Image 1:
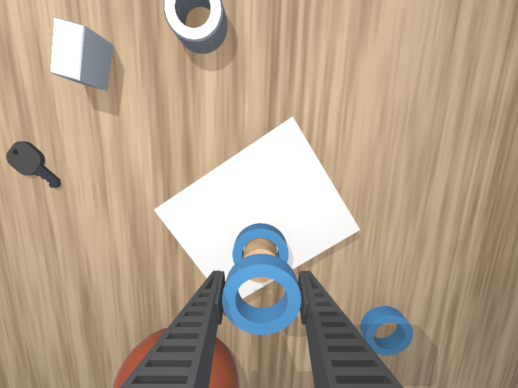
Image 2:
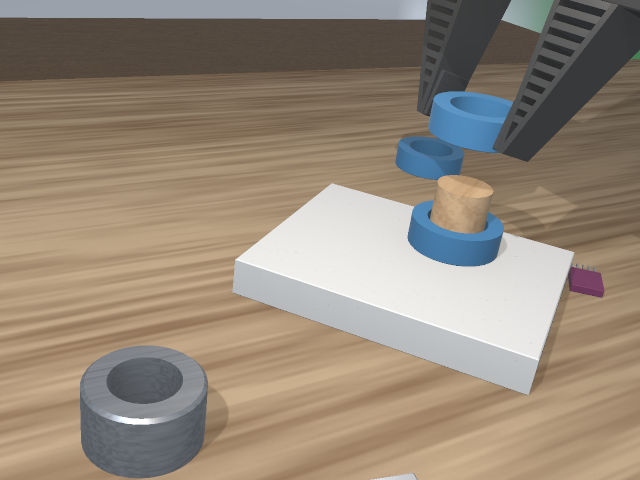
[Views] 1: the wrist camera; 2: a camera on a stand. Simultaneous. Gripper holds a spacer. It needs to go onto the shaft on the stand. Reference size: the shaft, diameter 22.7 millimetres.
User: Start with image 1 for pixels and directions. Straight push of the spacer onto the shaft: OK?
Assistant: Yes. It's lined up and straight, so guide it straight on.
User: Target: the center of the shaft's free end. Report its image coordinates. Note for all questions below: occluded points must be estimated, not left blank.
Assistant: (260, 266)
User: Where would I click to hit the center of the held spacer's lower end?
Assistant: (261, 286)
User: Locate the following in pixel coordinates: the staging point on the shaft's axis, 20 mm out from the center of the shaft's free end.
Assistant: (260, 284)
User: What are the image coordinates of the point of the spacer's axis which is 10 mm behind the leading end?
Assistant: (261, 298)
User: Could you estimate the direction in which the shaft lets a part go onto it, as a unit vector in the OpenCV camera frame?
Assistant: [0.00, -0.21, 0.98]
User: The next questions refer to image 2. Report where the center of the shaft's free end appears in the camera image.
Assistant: (465, 186)
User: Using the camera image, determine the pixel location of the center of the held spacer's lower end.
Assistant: (476, 135)
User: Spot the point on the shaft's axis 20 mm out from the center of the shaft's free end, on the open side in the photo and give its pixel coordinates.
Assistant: (475, 139)
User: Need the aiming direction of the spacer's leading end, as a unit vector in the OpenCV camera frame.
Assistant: [-0.12, 0.88, 0.45]
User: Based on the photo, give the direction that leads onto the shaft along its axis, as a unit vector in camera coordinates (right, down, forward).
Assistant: [-0.12, 0.88, 0.45]
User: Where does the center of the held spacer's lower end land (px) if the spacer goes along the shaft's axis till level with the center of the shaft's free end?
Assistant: (464, 185)
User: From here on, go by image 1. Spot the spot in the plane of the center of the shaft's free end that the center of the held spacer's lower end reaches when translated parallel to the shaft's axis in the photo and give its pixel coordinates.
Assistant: (261, 266)
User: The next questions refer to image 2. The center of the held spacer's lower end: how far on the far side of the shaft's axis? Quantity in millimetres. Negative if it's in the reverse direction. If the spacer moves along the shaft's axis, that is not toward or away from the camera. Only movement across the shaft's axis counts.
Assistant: 0.9
